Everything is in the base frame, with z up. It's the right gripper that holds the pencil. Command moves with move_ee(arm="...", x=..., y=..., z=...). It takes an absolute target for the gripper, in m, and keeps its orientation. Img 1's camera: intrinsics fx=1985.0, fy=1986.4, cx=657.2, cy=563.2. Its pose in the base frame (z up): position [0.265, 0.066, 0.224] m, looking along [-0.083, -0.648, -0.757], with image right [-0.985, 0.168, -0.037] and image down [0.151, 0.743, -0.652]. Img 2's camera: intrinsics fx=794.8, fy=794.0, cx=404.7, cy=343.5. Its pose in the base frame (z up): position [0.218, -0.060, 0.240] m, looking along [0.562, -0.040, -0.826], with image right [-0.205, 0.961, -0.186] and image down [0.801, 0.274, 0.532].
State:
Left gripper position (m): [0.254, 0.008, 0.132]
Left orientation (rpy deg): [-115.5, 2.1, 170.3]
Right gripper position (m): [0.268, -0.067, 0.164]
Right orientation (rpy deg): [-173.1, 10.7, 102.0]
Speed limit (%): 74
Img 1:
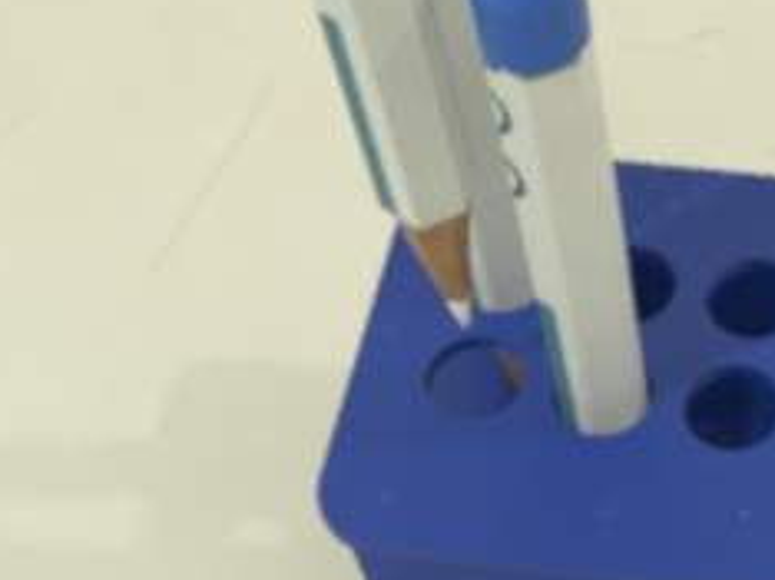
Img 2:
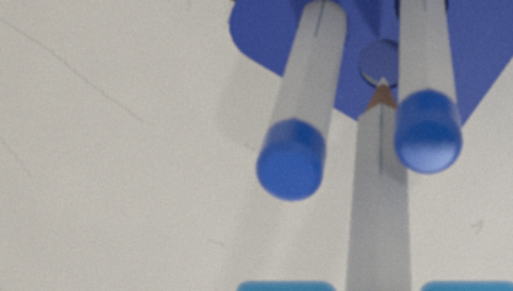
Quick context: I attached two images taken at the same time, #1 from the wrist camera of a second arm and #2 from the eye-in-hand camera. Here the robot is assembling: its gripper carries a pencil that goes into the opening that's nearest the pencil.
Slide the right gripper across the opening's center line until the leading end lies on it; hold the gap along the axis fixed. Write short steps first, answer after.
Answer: Now at [0.268, -0.067, 0.164]
Move by [0.001, 0.000, 0.000]
x: 0.268 + 0.001 = 0.269
y: -0.067 + 0.000 = -0.067
z: 0.164 + 0.000 = 0.164
Final answer: move_ee(arm="right", x=0.269, y=-0.067, z=0.164)
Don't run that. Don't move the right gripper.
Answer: move_ee(arm="right", x=0.268, y=-0.067, z=0.164)
